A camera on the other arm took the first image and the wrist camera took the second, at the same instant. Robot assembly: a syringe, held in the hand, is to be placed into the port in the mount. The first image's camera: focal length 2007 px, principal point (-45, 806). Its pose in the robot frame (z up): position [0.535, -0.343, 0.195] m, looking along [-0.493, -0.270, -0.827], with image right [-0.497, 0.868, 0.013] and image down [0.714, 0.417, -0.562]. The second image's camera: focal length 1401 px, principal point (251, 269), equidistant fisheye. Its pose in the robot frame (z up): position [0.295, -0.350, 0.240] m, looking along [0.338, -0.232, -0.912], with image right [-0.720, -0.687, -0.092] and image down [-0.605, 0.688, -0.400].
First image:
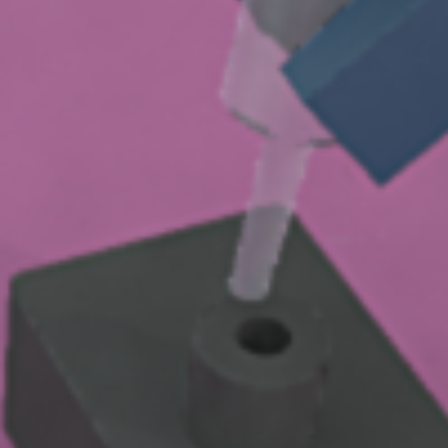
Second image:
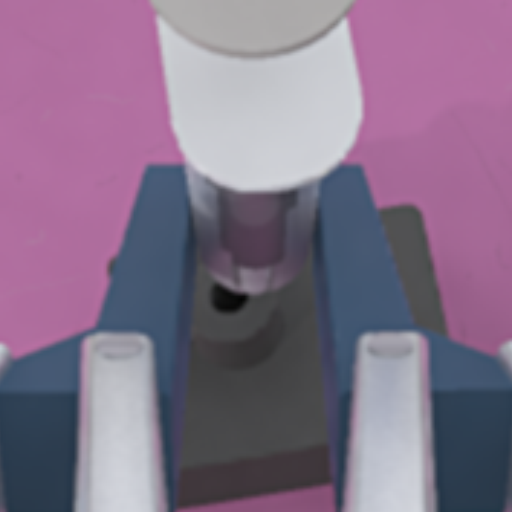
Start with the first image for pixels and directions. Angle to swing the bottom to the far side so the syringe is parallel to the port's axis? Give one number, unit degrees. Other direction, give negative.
8

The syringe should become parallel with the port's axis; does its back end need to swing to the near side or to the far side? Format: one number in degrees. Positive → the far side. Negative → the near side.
-8

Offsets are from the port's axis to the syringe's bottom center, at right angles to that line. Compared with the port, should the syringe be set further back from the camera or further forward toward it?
Further forward

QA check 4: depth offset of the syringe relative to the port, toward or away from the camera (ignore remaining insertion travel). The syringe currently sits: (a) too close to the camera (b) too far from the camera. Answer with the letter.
b

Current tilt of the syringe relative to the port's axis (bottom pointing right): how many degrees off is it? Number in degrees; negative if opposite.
-5

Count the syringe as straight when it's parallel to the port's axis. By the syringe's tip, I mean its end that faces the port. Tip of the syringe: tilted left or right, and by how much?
Left by 5°

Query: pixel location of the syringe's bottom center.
(247, 290)

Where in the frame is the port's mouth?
(263, 336)

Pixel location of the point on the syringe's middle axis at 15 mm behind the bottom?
(279, 171)

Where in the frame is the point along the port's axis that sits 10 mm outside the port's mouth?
(276, 266)

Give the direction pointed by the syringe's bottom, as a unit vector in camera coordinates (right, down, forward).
[-0.12, 0.65, 0.75]

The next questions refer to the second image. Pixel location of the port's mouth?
(228, 295)

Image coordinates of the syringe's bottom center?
(254, 281)

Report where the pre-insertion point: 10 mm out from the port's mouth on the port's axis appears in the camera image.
(221, 270)

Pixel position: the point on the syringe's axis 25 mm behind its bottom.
(254, 232)

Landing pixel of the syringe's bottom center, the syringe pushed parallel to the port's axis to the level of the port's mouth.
(256, 289)

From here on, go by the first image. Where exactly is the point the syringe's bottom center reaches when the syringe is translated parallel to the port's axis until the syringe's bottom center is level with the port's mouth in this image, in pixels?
(243, 311)
